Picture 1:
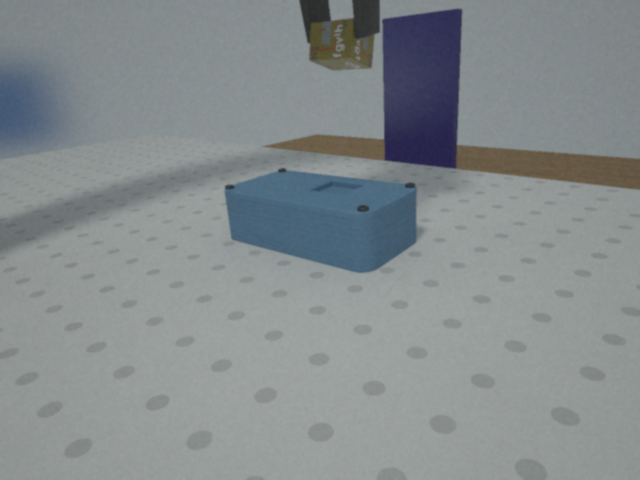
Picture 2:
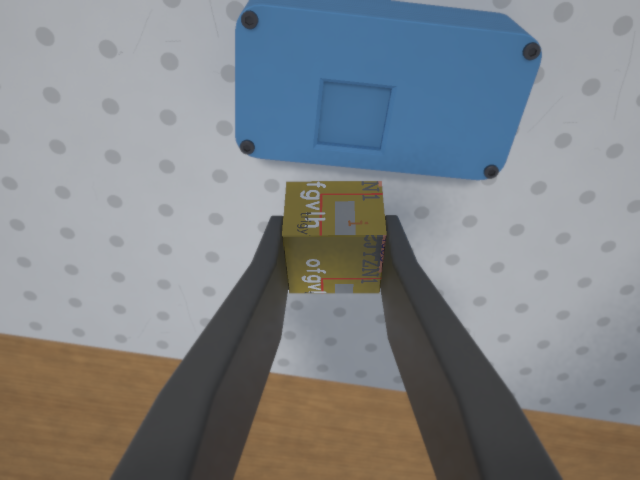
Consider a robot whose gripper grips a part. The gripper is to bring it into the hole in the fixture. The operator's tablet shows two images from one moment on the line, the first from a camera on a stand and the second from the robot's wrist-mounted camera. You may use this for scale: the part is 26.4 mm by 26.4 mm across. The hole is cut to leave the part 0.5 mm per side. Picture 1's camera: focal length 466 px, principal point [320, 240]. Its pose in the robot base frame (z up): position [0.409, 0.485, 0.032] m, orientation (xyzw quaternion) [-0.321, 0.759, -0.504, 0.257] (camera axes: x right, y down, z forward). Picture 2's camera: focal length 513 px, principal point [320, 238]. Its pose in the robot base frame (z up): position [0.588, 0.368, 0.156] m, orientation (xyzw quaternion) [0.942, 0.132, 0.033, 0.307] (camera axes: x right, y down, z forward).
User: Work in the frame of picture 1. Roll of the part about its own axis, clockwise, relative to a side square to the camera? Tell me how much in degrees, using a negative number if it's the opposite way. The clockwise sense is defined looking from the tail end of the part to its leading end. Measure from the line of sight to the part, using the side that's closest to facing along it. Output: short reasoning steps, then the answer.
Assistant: Across its leading end, its midline runs from [321, 66] to [361, 63]
Square to the camera, that would run from [317, 63] to [364, 66]
So it's rolled about 30° clockwise
Final answer: 30

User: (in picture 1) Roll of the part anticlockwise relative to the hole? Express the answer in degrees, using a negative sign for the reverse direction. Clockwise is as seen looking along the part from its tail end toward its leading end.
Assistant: 7

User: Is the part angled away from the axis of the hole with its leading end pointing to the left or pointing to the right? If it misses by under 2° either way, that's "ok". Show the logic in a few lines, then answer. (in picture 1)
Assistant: Leading end at [340, 64]
20 mm back along its center line: [343, 27]
If it were straight, that would be at [339, 26]
The difference has a component of 4.5 px to the right
At about 1.8 px/mm, that's 4.5 / 1.8 = 2.5 mm
Its tail end leans asin(2.5 / 20) = 7° that way, so its leading end points to the left
Final answer: left

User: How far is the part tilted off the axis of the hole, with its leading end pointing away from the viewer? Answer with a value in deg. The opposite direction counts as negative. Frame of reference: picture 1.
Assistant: -13

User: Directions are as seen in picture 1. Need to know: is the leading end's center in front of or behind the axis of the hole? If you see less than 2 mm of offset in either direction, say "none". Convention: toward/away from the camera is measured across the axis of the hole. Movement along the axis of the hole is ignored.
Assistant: in front

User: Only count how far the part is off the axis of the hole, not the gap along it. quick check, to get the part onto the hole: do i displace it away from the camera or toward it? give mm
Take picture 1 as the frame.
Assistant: away from the camera, 4.9 mm
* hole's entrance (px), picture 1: [336, 186]
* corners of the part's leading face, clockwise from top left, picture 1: [308, 60], [350, 57], [371, 68], [332, 70]
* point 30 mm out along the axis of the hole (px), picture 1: [333, 138]
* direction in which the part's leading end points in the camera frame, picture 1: [-0.07, 0.99, 0.15]
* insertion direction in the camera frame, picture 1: [0.07, 0.93, 0.36]
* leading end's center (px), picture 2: [333, 212]
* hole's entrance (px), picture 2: [353, 118]
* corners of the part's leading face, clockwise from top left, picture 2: [286, 180], [381, 180], [375, 240], [292, 240]
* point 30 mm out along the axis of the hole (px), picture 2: [356, 151]
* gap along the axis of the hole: 71.7 mm
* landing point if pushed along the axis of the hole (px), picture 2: [333, 116]
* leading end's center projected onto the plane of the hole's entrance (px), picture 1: [346, 187]
